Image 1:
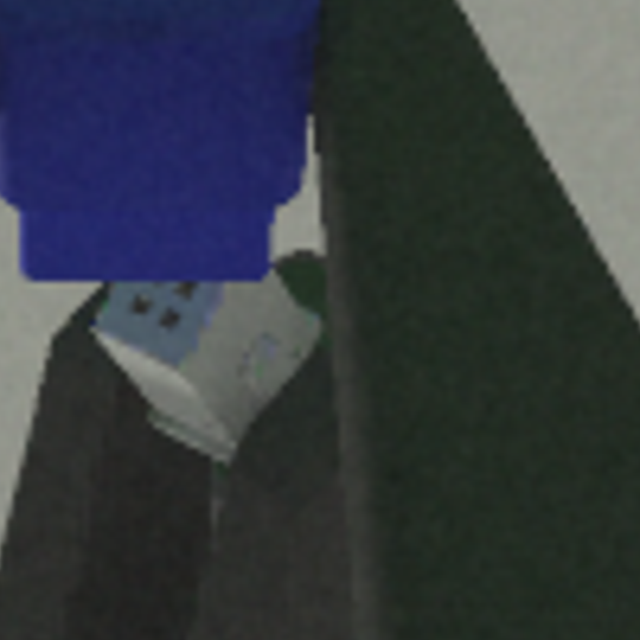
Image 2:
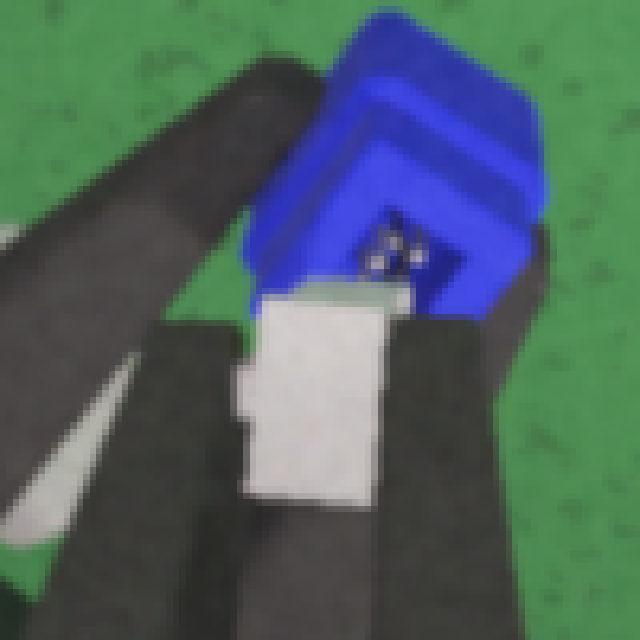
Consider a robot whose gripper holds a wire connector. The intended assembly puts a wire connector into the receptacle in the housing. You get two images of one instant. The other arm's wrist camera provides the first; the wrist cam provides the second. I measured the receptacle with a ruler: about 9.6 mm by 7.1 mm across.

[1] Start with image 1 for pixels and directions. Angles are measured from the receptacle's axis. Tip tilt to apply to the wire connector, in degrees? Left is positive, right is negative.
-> -15°
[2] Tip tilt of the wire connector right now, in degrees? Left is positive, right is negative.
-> +15°
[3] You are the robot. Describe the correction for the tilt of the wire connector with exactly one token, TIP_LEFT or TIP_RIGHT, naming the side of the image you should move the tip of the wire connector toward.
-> TIP_RIGHT
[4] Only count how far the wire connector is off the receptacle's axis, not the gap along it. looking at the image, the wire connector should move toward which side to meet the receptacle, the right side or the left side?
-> the left side
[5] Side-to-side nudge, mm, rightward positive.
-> -2 mm
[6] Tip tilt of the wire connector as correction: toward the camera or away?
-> As correction, the tip should be tilted 15° away from the camera.
